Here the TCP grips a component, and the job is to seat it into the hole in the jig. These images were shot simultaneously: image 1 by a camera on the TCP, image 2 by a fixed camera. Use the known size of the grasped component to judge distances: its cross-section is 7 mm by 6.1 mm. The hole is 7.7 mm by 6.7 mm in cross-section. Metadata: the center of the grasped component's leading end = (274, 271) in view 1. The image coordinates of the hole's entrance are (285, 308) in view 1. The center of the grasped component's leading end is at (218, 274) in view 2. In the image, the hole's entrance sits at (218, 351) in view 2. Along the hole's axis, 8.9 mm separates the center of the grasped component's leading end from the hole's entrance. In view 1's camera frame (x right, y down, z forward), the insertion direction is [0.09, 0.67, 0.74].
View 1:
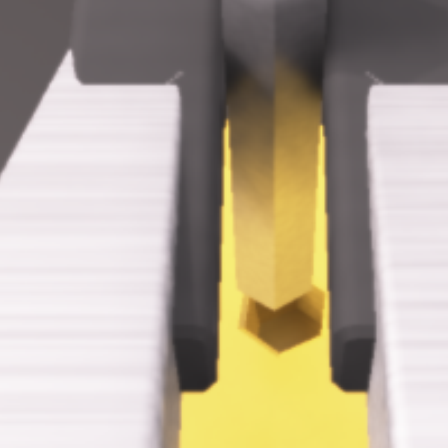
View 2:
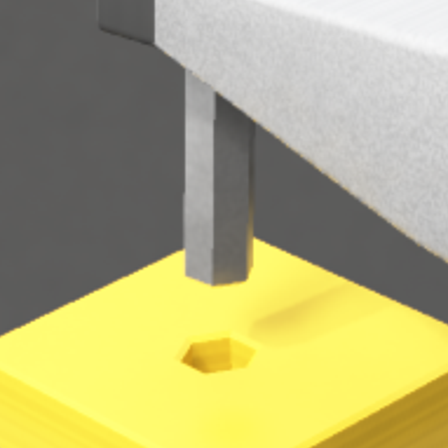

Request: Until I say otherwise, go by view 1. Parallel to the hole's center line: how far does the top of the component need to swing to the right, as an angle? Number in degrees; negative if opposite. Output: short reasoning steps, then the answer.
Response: Tip at (274, 271)
30 mm back along its center line: (274, 61)
If it were straight, that would be at (232, 57)
The difference has a component of 39.8 px to the right
At about 15.67 px/mm, that's 39.8 / 15.67 = 2.5 mm
Its top leans asin(2.5 / 30) = 5° that way, so its tip points to the left
Final answer: -5

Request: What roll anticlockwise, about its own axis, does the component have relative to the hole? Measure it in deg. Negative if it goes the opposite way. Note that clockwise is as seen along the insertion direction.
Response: 7

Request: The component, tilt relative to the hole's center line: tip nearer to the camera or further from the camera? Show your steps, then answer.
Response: Tip at (274, 271)
30 mm back along its center line: (274, 61)
If it were straight, that would be at (232, 57)
The difference has a component of 10.5 px nearer to the camera
At about 12.81 px/mm, that's 10.5 / 12.81 = 0.8 mm
Its top leans asin(0.8 / 30) = 2° that way, so its tip points further from the camera
Final answer: Further

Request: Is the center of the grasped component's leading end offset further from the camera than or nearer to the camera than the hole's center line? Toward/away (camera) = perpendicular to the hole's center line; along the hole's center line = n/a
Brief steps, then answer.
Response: View 1: tip at (274, 271), hole at (285, 308)
View 2: tip at (218, 274), hole at (218, 351)
Let g be the gap along the axis, d the offset away from view 1's camera, and s the offset to the right in view 1
s ≈ -0.3 mm
In view 1 it looks 3.0 mm out along the axis: 0.42 g + 0.91 d = 3.0
In view 2 it looks 7.4 mm out along the axis: 0.87 g + 0.26 d + 0.42 s = 7.4
Solving: g = 8.9 mm, d = -0.8 mm
Final answer: Nearer

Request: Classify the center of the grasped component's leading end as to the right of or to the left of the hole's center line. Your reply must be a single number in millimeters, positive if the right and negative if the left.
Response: -0.3

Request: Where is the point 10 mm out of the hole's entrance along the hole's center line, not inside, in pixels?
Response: (274, 254)

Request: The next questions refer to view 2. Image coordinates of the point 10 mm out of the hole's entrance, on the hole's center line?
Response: (212, 261)

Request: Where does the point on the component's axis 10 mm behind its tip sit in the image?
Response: (219, 179)

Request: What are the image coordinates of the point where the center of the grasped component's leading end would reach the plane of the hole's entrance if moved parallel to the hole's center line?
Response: (223, 354)

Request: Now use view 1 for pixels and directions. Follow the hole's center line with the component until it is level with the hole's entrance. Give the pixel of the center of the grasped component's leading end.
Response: (283, 317)
